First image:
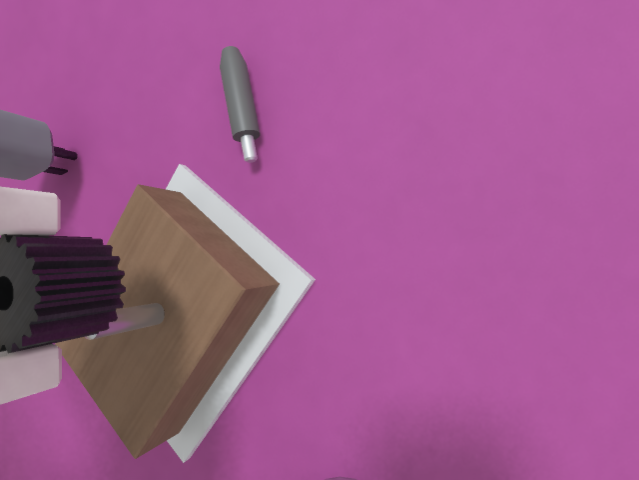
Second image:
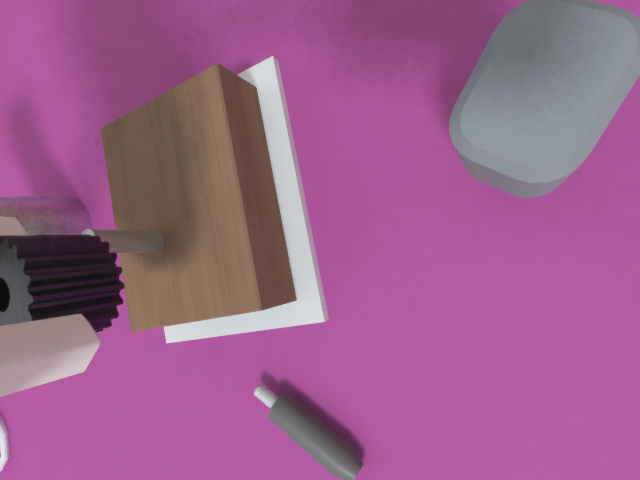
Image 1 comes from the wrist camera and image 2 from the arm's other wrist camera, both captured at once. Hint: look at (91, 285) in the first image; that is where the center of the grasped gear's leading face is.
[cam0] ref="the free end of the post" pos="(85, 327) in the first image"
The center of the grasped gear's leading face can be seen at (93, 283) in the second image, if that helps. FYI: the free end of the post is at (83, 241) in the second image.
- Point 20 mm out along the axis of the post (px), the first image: (10, 342)
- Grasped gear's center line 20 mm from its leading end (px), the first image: (16, 292)
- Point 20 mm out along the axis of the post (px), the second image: (7, 242)
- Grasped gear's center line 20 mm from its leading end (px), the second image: (14, 293)
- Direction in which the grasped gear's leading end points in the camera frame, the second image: [0.45, -0.03, 0.89]
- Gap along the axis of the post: 2 mm
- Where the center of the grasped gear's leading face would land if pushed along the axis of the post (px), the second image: (97, 282)
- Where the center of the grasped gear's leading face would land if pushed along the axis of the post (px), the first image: (96, 285)
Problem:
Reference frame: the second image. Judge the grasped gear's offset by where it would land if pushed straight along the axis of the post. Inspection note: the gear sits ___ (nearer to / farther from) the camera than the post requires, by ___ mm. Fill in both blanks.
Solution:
Nearer to, 6 mm
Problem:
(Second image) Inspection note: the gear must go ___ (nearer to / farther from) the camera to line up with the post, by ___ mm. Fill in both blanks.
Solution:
Farther from, 6 mm
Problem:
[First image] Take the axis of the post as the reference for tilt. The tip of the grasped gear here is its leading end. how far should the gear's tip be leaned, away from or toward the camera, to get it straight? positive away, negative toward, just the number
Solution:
-2°
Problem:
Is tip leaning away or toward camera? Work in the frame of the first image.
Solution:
away
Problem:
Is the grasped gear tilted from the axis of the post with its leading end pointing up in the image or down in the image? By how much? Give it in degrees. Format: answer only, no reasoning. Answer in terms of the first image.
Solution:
0°
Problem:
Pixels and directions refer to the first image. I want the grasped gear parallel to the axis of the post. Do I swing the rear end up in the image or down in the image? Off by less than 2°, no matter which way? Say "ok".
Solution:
ok
